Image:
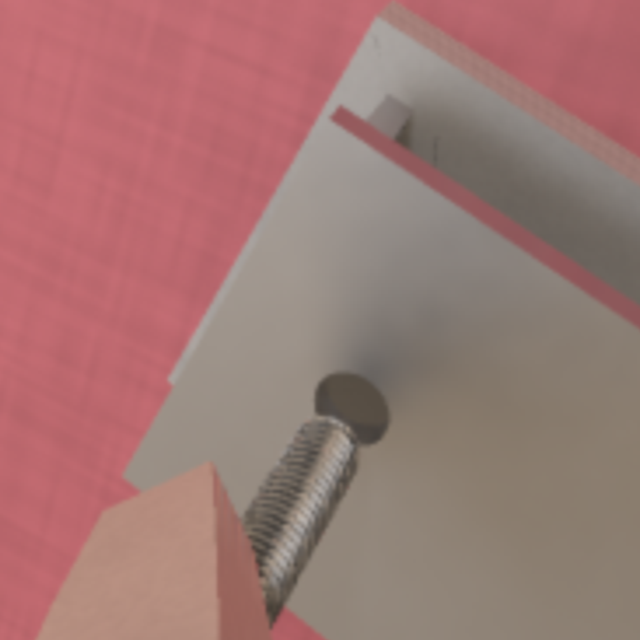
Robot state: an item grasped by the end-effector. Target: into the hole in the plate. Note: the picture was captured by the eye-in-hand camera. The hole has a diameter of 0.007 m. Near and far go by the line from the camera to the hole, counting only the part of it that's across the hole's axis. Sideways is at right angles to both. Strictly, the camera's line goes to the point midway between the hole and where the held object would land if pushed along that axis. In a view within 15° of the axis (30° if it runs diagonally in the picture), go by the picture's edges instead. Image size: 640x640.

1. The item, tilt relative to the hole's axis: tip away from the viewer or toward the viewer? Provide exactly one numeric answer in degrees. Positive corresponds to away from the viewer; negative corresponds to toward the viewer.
+0.6
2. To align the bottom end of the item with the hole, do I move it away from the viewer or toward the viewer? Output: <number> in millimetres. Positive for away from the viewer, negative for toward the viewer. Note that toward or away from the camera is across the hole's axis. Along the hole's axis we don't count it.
-1
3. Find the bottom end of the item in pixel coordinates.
(329, 446)
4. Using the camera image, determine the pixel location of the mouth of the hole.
(351, 409)
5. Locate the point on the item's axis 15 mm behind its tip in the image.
(263, 558)
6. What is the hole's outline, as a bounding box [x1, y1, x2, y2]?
[314, 372, 389, 446]
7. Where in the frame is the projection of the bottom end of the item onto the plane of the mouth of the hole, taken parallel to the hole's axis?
(346, 415)
